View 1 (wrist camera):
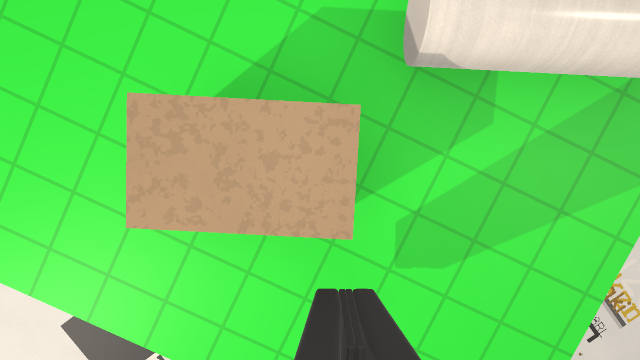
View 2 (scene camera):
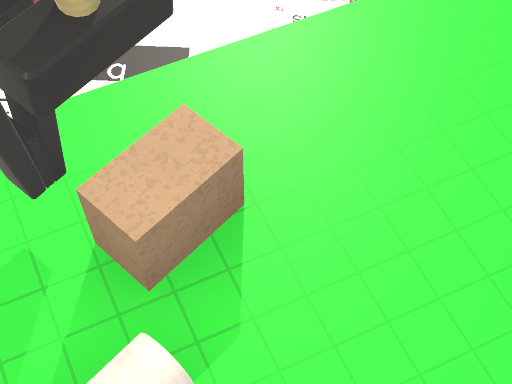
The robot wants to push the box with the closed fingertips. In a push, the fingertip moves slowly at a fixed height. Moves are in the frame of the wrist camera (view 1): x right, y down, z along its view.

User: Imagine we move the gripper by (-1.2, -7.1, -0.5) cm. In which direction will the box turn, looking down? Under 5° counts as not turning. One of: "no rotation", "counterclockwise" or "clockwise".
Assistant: counterclockwise

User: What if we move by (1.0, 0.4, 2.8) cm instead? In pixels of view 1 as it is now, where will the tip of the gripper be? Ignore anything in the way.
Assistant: (362, 299)

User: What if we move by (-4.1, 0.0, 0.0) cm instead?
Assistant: (240, 315)

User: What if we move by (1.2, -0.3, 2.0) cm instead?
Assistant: (368, 292)

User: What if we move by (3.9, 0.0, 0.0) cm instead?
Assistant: (444, 315)

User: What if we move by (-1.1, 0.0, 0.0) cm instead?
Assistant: (317, 315)
